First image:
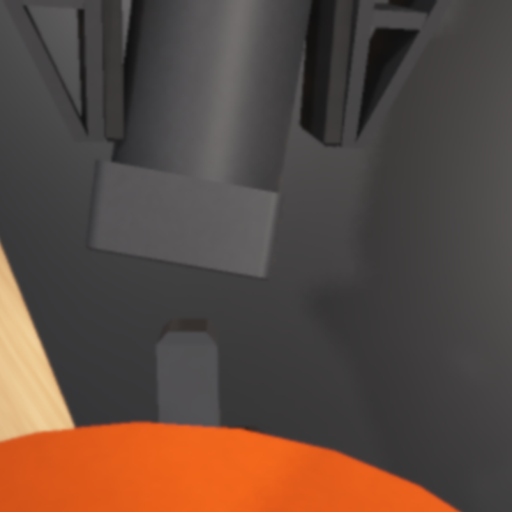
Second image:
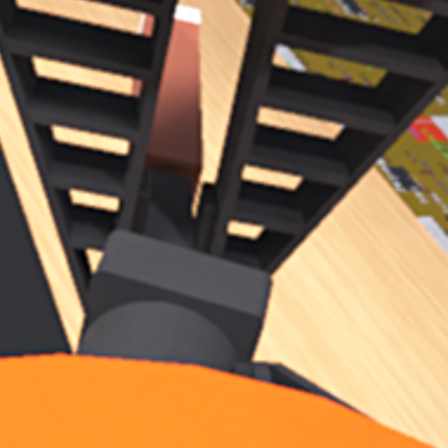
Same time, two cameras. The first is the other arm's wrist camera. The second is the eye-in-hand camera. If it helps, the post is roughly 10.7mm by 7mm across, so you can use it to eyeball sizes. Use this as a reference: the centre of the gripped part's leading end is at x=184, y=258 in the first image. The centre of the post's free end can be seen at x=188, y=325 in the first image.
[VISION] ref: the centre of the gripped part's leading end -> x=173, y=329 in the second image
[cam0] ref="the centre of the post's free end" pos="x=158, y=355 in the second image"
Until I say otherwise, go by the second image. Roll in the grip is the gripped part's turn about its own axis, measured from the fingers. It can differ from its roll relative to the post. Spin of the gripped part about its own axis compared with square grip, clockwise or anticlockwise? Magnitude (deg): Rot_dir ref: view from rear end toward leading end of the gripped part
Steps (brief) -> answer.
Across its leading end, its midline runs from x=94, y=306 to x=251, y=351
Square in the fingers, that would run from x=93, y=320 to x=253, y=337
So it's rolled about 13° clockwise
=> Clockwise, 13°
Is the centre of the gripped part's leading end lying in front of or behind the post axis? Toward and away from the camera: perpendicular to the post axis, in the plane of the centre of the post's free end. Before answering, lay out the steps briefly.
The second image: leading end at x=173, y=329, post at x=158, y=355
The first image: leading end at x=184, y=258, post at x=188, y=325
Let g be the gap along the axis, d the offset away from the second image's camera, and s the offset to the right in the second image
s ≈ 1.7 mm
In the second image it looks -2.9 mm out along the axis: 0.58 g + 0.82 d - 0.01 s = -2.9
In the first image it looks 7.2 mm out along the axis: 0.98 g + 0.2 d - 0.03 s = 7.2
Solving: g = 9.5 mm, d = -10.2 mm
=> In front
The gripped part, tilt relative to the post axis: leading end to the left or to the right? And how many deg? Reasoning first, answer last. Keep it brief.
Leading end at x=173, y=329
10 mm back along its center line: x=156, y=383
If it were straight, that would be at x=172, y=382
The difference has a component of 16.9 px to the left
At about 9.52 px/mm, that's 16.9 / 9.52 = 1.8 mm
Its rear end leans asin(1.8 / 10) = 10° that way, so its leading end points to the right
=> Right, 10°
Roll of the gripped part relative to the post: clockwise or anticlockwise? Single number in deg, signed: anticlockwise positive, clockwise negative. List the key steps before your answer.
Across its leading end, its midline runs from x=94, y=306 to x=251, y=351
Matched to the post, that would run from x=94, y=307 to x=251, y=351
So it's rolled about 1° clockwise
=> -1
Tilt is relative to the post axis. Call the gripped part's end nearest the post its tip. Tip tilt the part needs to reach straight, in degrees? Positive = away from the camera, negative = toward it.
+2°
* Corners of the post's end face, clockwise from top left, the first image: x=172, y=318, x=207, y=318, x=205, y=332, x=167, y=332
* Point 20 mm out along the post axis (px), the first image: x=184, y=154
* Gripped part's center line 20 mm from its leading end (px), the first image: x=213, y=64
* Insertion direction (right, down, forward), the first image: [-0.01, 0.95, 0.30]
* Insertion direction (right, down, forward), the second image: [-0.07, -0.59, 0.80]
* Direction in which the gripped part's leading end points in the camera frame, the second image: [0.10, -0.60, 0.79]
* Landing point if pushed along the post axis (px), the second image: x=173, y=284
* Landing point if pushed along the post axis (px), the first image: x=186, y=344
